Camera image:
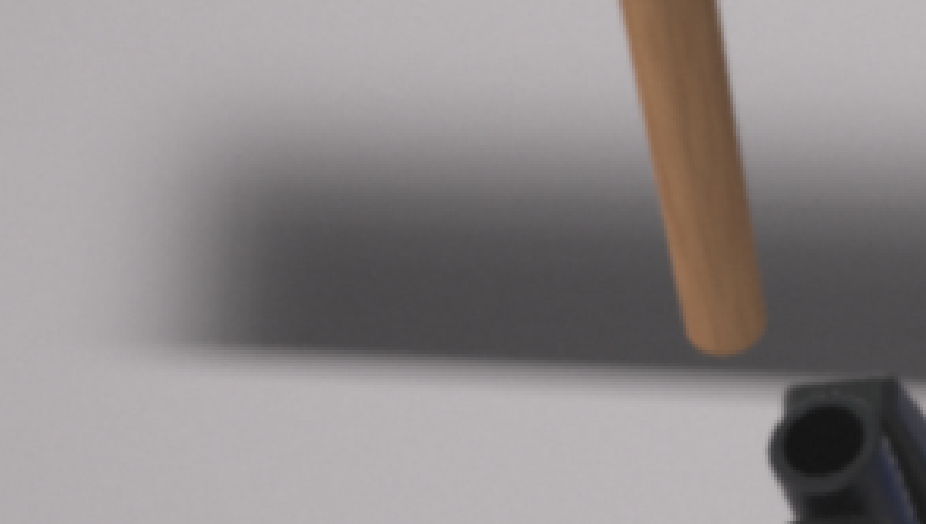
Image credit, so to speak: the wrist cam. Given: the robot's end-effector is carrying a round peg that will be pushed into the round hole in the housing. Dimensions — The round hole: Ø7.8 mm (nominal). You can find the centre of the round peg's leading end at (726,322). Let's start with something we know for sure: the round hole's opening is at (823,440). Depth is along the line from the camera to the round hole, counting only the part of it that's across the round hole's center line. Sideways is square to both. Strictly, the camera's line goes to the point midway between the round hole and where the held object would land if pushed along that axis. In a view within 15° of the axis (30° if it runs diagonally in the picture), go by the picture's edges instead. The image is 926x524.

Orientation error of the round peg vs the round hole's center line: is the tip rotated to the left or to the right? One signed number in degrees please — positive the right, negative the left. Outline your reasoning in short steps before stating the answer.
Tip at (726,322)
30 mm back along its center line: (681,70)
If it were straight, that would be at (612,74)
The difference has a component of 64.3 px to the right
At about 14.0 px/mm, that's 64.3 / 14.0 = 4.6 mm
Its rear end leans asin(4.6 / 30) = 9° that way, so its tip points to the left
Answer: -9
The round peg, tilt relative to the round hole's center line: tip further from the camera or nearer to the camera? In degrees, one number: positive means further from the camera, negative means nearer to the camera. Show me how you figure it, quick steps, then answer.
If it were straight, the round peg would be seen about 41° from end-on
It's seen about 38° from end-on
Its rear end leans 41 - 38 = 3° nearer to the camera, so its tip points further from the camera
Answer: 3
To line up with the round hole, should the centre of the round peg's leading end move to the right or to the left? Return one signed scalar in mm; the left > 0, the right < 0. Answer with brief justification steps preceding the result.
Tip at (726,322), round hole at (823,440)
Gap along the axis ≈ 16.8 mm
Pushed straight in, it lands at (776,431)
Its miss has a component of 39.4 px to the left
Scale that way ≈ 11.01 px/mm
Offset = 39.4 / 11.01 = 3.6 mm
Answer: -3.6
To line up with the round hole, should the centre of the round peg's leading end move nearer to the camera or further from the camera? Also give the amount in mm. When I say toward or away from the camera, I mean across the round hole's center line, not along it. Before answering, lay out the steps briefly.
Tip at (726,322), round hole at (823,440)
Gap along the axis ≈ 16.8 mm
Pushed straight in, it lands at (776,431)
Its miss has a component of 27.6 px further from the camera
Scale that way ≈ 8.74 px/mm
Offset = 27.6 / 8.74 = 3.2 mm
Answer: 3.2 mm nearer
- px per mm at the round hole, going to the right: 11.0
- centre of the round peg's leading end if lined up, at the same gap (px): (776,330)
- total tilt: 10°
